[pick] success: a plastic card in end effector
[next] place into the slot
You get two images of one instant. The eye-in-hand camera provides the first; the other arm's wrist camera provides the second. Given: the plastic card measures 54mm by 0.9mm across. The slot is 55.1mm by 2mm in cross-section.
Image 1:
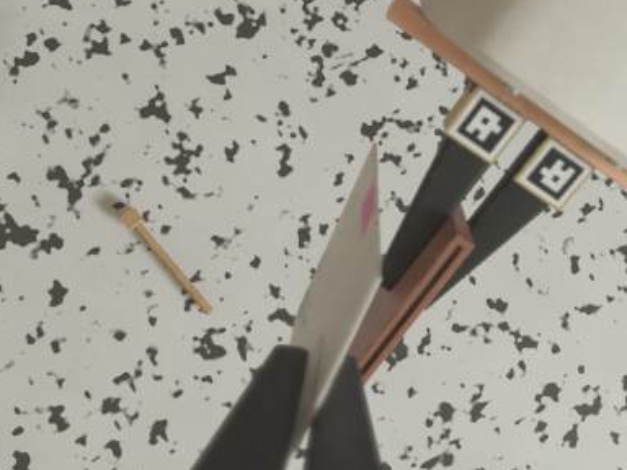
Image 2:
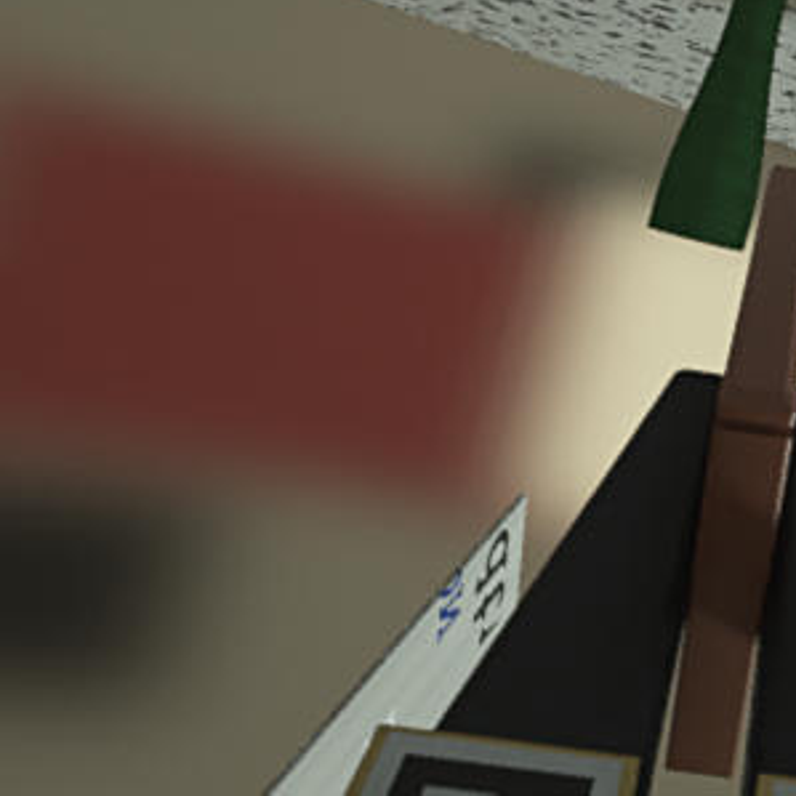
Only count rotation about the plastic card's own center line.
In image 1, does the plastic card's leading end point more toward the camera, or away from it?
away
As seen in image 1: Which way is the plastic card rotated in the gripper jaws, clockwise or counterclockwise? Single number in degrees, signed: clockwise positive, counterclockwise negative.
+13
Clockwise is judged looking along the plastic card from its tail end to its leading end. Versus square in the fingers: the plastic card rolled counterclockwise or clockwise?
clockwise
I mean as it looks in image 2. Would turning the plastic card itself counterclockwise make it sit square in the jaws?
no
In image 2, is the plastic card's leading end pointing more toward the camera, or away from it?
toward
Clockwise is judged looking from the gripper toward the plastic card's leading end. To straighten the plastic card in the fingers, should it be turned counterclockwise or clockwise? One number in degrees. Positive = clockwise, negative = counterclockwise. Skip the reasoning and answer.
-13
